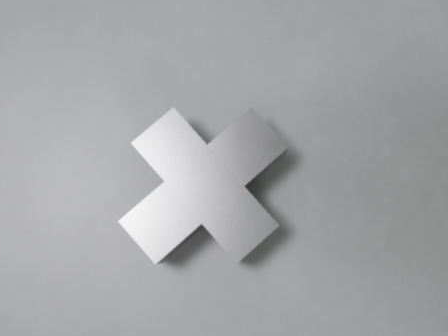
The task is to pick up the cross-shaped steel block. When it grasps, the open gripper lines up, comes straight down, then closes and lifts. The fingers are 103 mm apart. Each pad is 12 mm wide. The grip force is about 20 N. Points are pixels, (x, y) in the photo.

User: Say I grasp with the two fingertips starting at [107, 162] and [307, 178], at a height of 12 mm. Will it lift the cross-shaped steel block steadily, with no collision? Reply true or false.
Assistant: true
